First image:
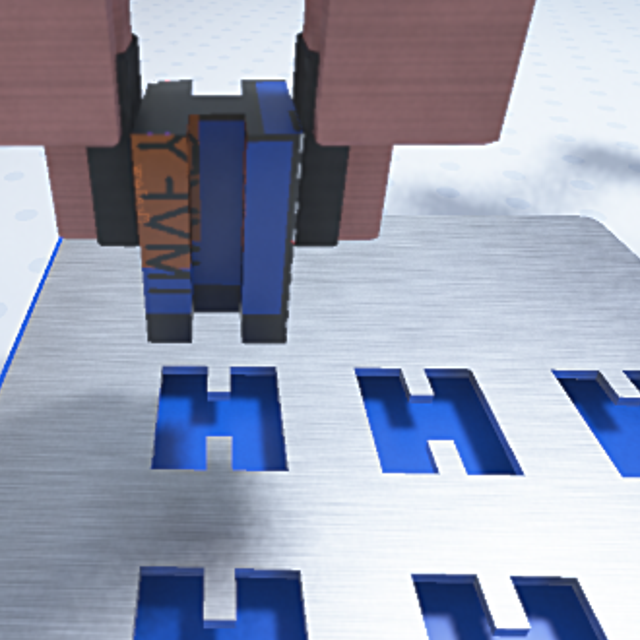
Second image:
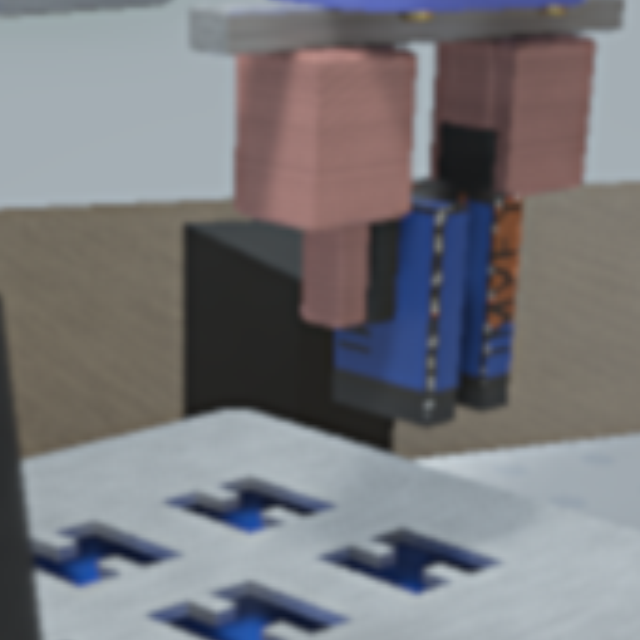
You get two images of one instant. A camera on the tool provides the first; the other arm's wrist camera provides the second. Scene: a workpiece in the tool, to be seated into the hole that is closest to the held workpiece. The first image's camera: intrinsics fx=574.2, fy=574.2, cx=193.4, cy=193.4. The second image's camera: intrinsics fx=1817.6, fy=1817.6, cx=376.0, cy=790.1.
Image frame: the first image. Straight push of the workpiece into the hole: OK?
Yes. It's lined up and straight, so guide it straight in.
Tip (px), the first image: (216, 298)
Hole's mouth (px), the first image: (219, 413)
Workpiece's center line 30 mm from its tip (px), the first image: (216, 139)
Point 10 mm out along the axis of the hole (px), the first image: (219, 377)
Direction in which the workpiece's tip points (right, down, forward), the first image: [0.02, 0.87, 0.49]
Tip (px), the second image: (420, 403)
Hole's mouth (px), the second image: (409, 559)
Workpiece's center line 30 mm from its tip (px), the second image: (430, 227)
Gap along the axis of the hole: 29.1 mm
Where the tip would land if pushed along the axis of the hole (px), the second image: (411, 559)
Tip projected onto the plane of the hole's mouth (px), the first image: (216, 412)
